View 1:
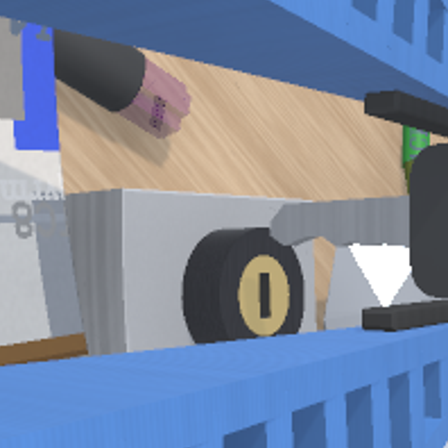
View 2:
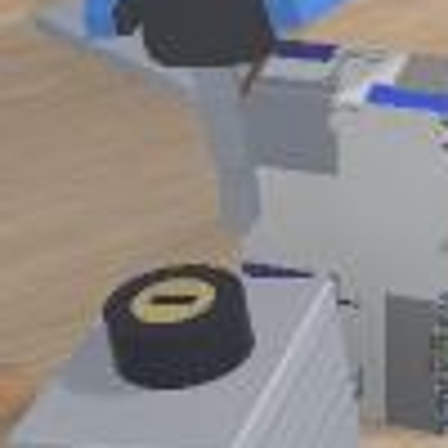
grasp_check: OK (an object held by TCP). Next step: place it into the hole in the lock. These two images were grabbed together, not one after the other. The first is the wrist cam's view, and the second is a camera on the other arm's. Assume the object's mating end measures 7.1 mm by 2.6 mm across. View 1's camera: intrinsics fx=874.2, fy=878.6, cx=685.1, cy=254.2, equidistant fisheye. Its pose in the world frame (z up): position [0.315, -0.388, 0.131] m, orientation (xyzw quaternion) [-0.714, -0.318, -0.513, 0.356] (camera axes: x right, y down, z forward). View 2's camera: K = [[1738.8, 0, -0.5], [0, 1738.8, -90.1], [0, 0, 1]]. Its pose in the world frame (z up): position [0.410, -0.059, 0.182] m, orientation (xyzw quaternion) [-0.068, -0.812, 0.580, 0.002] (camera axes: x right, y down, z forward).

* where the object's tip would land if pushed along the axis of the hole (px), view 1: (237, 230)
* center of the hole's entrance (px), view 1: (264, 295)
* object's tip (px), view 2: (240, 233)
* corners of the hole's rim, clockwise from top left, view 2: (154, 294), (198, 296), (191, 306), (147, 304)
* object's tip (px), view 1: (276, 228)
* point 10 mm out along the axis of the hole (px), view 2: (160, 242)
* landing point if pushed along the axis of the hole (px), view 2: (250, 281)
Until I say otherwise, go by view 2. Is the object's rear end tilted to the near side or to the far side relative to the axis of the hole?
far side
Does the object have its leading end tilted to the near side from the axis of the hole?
yes
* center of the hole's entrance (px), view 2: (173, 300)
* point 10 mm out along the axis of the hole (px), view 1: (311, 295)
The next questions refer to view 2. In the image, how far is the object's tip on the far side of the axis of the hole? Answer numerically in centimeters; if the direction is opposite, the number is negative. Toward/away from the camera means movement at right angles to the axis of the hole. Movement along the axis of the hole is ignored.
0.13
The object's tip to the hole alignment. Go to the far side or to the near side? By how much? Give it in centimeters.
near side, 0.13 cm
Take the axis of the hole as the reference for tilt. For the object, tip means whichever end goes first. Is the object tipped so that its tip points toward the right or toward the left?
Its tip points toward the left.
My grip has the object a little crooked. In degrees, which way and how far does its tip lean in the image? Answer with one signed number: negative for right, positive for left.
2°
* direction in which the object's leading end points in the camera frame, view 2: [0.18, 0.97, 0.17]
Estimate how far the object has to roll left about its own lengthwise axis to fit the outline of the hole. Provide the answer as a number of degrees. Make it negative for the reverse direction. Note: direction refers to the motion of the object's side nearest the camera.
-1
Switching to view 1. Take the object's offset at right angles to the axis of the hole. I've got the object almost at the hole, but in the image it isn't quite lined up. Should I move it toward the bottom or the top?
bottom
